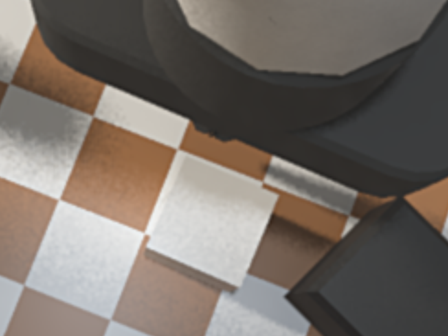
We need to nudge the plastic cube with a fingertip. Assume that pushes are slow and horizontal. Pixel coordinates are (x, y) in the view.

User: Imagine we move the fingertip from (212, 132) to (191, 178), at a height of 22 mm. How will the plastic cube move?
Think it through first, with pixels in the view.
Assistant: In the view, it goes mostly down.
The center of mass is at (207, 226).
The push's line passes left of the center of mass.
Pushing down, left of the center of mass, turns it counterclockwise.
Answer: It slides, and turns counterclockwise by about 5° (seen from above).
